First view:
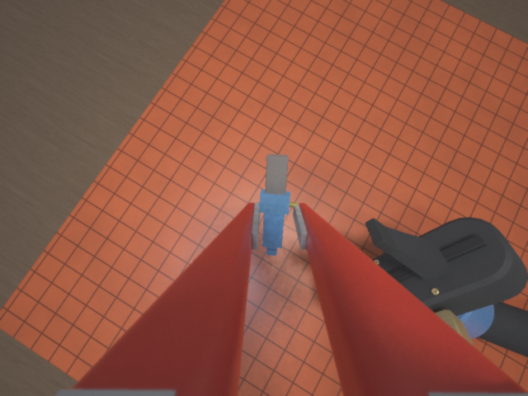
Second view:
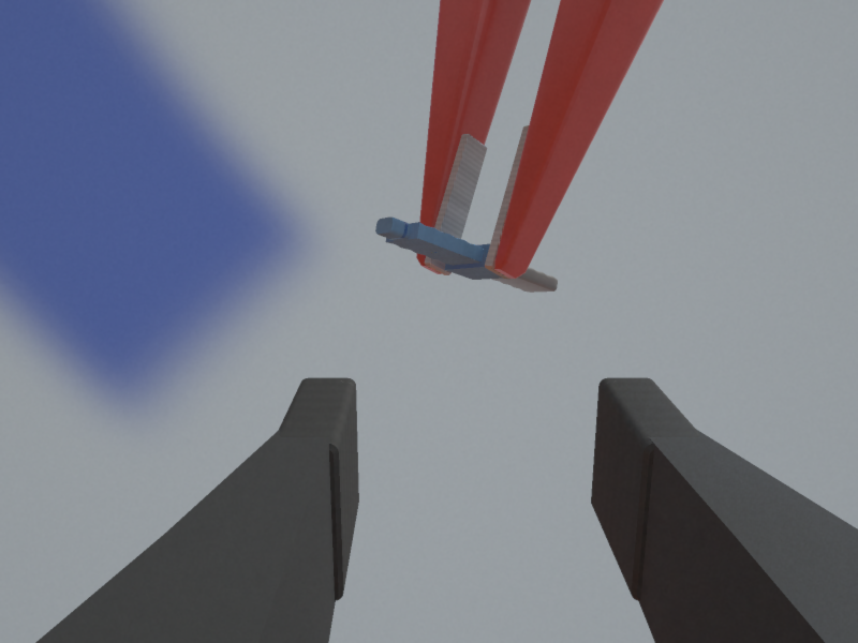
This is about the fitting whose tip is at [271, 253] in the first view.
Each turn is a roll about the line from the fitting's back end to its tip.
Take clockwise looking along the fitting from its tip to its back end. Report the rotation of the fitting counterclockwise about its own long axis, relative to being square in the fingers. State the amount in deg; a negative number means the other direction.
5
